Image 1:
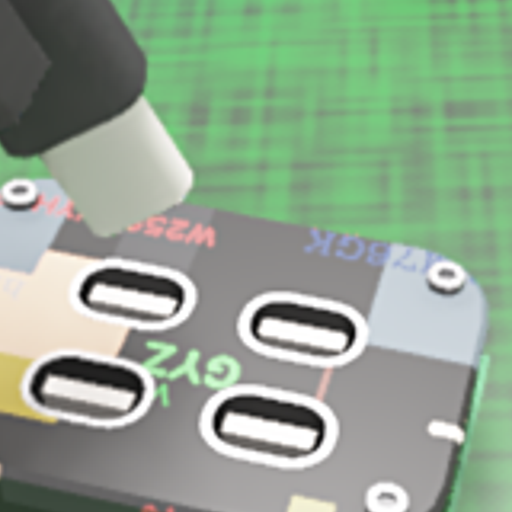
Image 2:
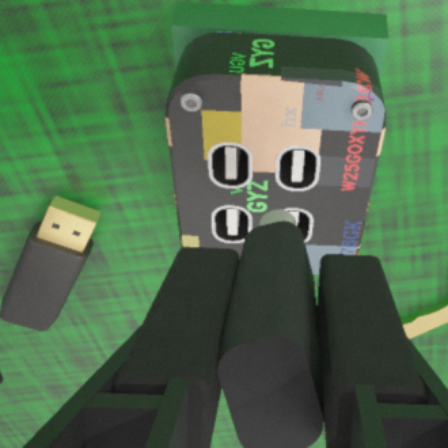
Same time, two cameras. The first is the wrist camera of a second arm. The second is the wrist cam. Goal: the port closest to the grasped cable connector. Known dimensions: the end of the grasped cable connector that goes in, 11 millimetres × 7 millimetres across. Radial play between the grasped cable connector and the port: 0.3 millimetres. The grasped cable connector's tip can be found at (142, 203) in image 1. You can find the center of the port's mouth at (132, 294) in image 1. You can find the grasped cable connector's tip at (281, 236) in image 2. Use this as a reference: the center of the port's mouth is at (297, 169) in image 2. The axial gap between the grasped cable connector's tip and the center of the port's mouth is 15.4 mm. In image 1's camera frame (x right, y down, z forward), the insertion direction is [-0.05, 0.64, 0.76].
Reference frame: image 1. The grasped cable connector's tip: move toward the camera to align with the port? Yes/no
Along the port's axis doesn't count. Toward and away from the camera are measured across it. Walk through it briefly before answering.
Image 1: leading end at (142, 203), port at (132, 294)
Image 2: leading end at (281, 236), port at (297, 169)
Let g be the gap along the axis, d the offset away from image 1's camera, and s the offset to the right in image 1
s ≈ 1.7 mm
In image 1 it looks 8.5 mm out along the axis: 0.72 g + 0.69 d - 0.01 s = 8.5
In image 2 it looks -3.1 mm across the axis (right is positive): 0.95 d + 0.3 s = -3.1
Solving: g = 15.5 mm, d = -3.8 mm
Answer: No
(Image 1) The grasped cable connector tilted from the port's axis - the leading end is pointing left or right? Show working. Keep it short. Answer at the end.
Leading end at (142, 203)
10 mm back along its center line: (86, 120)
If it were straight, that would be at (137, 117)
The difference has a component of 50.7 px left
At about 11.12 px/mm, that's 50.7 / 11.12 = 4.6 mm
Its tail end leans asin(4.6 / 10) = 27° that way, so its leading end points right
Answer: Right
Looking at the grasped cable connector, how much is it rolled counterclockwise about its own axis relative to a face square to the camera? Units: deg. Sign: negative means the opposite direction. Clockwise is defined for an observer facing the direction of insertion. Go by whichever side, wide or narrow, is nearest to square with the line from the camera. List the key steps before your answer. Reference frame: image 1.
Across its leading end, its midline runs from (93, 226) to (193, 180)
Square to the camera, that would run from (94, 236) to (190, 171)
So it's rolled about 20° clockwise
Answer: -20
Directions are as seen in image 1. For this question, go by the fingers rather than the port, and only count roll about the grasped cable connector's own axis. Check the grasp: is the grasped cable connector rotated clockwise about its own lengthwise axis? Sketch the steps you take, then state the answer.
Across its leading end, its midline runs from (93, 226) to (193, 180)
Square in the fingers, that would run from (96, 215) to (190, 191)
So it's rolled about 18° counterclockwise
Answer: No
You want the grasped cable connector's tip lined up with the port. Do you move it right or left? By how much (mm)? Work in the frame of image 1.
Left, 1.7 mm
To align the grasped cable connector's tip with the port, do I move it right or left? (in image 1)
Left
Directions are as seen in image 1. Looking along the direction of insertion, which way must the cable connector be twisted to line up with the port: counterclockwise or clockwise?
clockwise
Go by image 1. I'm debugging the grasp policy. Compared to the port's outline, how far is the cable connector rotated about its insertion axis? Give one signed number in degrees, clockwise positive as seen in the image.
-18°
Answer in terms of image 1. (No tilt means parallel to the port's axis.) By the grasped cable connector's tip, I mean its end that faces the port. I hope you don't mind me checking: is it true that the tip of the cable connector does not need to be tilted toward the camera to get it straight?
Yes
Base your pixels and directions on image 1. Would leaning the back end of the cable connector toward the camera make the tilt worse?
No
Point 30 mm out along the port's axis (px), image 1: (112, 50)
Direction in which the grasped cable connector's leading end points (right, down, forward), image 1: [0.43, 0.65, 0.63]
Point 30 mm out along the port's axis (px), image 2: (297, 296)
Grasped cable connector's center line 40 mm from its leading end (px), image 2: (273, 369)
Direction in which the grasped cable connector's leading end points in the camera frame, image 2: [-0.03, -0.19, 0.98]
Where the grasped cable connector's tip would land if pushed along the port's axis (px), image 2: (283, 178)
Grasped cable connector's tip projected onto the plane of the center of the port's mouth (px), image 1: (150, 318)
